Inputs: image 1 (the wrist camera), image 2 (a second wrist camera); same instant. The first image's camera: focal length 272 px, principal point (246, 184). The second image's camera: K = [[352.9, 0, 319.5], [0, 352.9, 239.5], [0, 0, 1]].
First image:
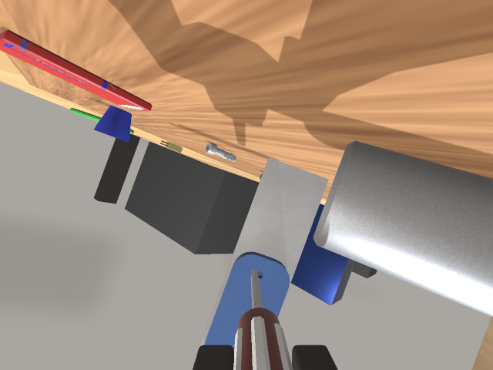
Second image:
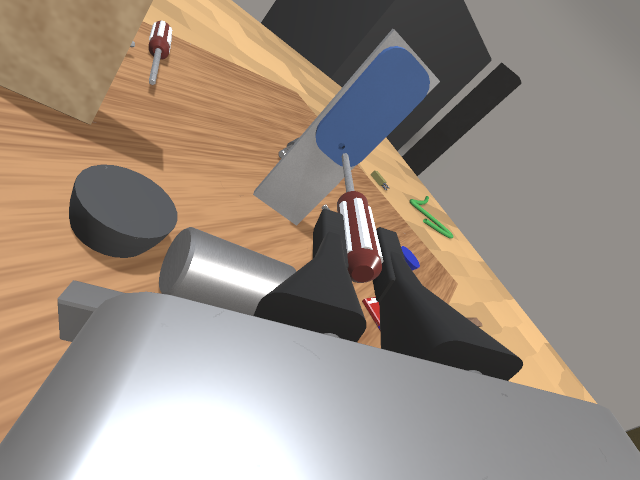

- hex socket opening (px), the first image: (259, 275)
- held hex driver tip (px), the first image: (254, 272)
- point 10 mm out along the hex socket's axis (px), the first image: (260, 281)
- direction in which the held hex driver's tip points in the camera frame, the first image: [0.00, 0.00, 1.00]
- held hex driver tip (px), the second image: (344, 155)
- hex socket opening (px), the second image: (341, 146)
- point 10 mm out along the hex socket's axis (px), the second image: (342, 153)
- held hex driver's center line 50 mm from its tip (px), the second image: (351, 199)
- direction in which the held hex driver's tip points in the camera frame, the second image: [0.00, -0.58, 0.82]
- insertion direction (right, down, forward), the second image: [0.00, -0.58, 0.82]
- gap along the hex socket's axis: 4.3 mm
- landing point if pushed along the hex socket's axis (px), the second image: (344, 153)
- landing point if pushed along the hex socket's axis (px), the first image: (254, 269)
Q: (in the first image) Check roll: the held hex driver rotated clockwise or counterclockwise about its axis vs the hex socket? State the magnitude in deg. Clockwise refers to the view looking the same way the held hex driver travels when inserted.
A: Hard to tell from this view: probably between 5° counterclockwise and 38° counterclockwise. I'd look again from closer, or from another side.
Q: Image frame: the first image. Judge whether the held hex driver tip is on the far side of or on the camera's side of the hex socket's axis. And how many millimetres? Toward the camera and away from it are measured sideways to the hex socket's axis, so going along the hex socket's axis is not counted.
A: camera's side, 3.2 mm
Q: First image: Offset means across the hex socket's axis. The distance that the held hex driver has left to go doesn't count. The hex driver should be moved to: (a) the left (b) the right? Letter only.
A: b
